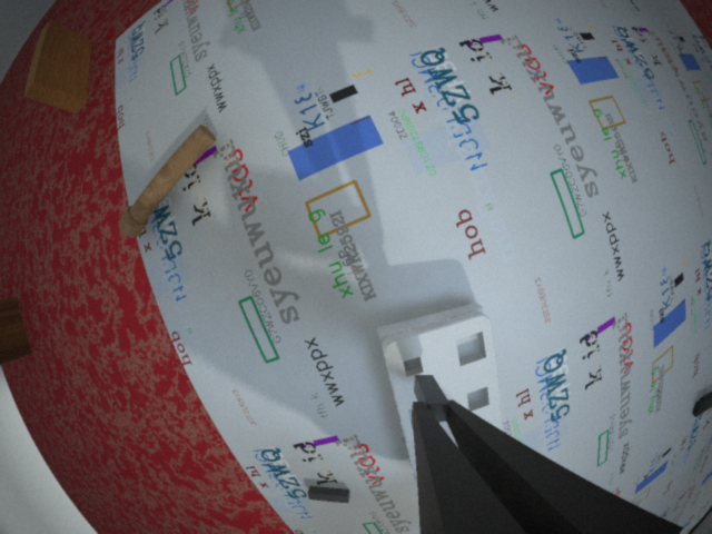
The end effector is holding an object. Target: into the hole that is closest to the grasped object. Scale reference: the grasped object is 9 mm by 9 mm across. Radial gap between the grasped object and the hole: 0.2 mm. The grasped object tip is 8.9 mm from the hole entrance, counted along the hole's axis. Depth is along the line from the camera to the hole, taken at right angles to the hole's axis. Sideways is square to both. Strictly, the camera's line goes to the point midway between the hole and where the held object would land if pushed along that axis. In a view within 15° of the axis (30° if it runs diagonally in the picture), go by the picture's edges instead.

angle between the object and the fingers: 2°
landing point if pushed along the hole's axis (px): (419,375)
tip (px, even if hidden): (422,382)
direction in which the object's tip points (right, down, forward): [0.04, -0.02, 1.00]
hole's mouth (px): (413,367)
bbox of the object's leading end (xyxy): [414, 375, 431, 389]
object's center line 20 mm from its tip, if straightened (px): (431,400)
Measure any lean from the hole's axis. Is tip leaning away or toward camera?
away
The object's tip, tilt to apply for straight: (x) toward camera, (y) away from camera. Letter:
x
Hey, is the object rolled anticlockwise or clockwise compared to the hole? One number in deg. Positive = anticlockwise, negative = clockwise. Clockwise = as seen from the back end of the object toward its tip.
-16
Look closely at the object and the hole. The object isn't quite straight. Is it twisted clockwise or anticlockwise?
clockwise
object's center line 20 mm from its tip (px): (431,399)
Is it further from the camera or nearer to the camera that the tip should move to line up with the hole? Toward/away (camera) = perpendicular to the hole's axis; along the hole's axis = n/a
nearer
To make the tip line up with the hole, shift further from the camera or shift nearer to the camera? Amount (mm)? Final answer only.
6.3 mm nearer
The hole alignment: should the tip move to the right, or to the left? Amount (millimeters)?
0.8 mm left
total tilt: 3°
